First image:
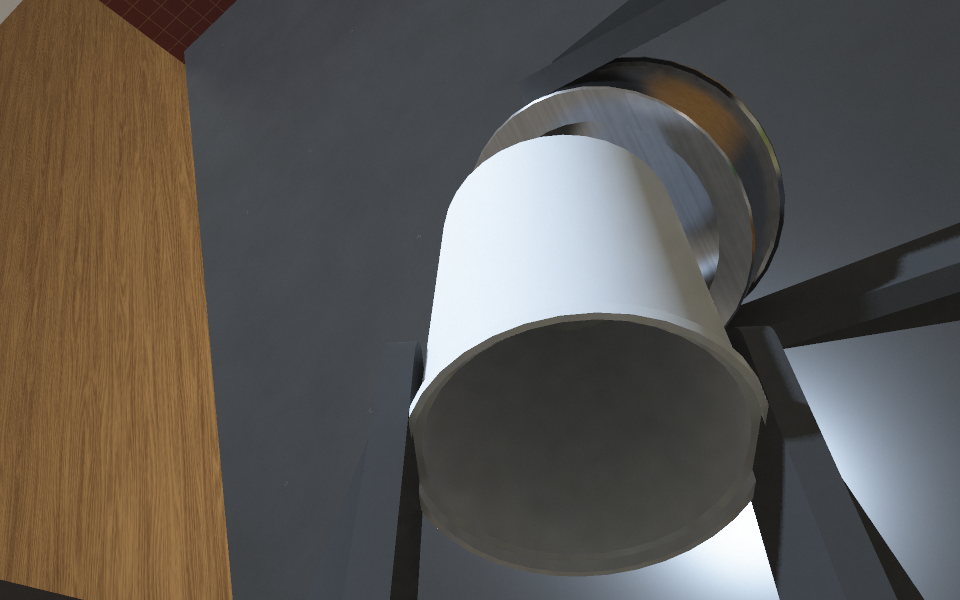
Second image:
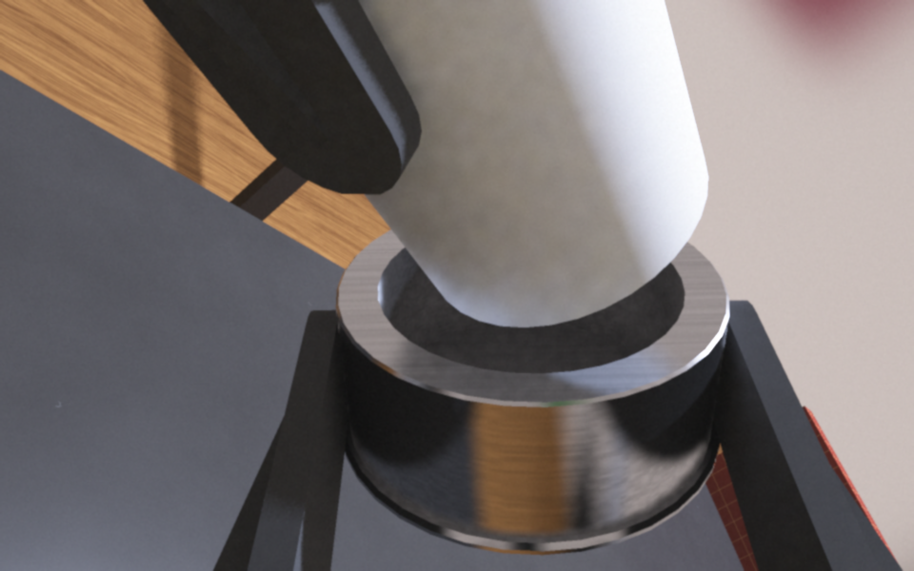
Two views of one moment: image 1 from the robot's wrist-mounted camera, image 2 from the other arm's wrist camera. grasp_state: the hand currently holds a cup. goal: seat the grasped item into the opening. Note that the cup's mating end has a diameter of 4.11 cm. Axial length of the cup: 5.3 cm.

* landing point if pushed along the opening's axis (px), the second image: (557, 273)
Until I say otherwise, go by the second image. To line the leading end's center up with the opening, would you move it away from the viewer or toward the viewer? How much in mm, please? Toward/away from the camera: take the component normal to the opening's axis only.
toward, 3 mm
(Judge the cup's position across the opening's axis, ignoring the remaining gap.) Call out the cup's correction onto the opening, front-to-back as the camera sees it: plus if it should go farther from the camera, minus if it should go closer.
-3 mm
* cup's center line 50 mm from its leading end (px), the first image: (584, 442)
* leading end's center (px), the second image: (559, 209)
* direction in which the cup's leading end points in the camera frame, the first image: [0.00, -0.59, 0.81]
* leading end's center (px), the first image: (559, 240)
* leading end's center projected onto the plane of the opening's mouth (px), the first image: (579, 222)
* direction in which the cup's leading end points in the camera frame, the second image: [0.41, 0.62, 0.67]
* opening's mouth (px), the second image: (529, 282)
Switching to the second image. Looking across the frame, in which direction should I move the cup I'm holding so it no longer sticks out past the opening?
To the left.
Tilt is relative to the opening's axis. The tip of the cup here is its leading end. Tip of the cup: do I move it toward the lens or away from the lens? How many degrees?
Toward the lens, 18°
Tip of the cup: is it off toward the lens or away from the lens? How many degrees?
Away from the lens, 18°
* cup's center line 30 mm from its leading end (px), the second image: (474, 37)
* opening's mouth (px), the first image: (600, 238)
